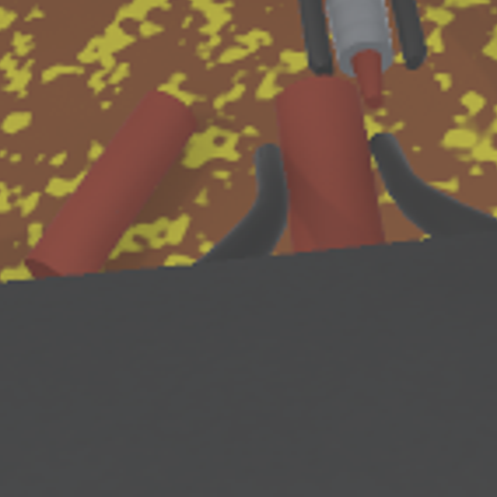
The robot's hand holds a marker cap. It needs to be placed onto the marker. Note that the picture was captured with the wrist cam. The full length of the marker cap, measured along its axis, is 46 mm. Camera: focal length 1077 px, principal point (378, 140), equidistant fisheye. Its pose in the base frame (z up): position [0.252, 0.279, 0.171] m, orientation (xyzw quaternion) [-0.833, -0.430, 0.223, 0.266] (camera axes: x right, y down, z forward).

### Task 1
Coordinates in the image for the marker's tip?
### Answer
(374, 102)

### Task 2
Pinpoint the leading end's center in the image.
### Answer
(317, 100)

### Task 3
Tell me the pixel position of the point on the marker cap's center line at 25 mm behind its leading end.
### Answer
(338, 239)

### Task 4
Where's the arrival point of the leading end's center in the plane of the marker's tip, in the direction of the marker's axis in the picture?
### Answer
(316, 93)

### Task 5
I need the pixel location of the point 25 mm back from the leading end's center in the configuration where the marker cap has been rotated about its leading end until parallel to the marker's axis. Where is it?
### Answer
(338, 234)

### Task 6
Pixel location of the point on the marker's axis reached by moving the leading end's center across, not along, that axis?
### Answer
(375, 109)

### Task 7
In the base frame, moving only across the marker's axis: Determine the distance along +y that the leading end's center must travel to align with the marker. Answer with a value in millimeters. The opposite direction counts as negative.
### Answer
8.1

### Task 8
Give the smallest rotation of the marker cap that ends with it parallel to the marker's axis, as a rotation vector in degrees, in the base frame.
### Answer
[-1, -3, 1]

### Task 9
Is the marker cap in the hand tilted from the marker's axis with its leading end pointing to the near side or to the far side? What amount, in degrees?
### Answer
near side, 3°

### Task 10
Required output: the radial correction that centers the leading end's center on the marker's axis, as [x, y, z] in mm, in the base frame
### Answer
[3.1, 8.1, -5.3]

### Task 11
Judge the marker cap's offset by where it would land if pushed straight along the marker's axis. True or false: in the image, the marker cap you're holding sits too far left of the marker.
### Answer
True

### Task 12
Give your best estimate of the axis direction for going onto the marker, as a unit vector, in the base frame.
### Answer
[-0.91, 0.41, 0.09]

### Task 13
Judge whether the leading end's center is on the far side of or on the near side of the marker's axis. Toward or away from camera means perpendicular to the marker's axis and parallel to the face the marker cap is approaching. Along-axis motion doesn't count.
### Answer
near side

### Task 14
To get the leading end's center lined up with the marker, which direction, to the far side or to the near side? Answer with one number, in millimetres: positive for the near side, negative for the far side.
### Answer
-4.9

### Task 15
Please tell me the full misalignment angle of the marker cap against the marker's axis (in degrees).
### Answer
3°
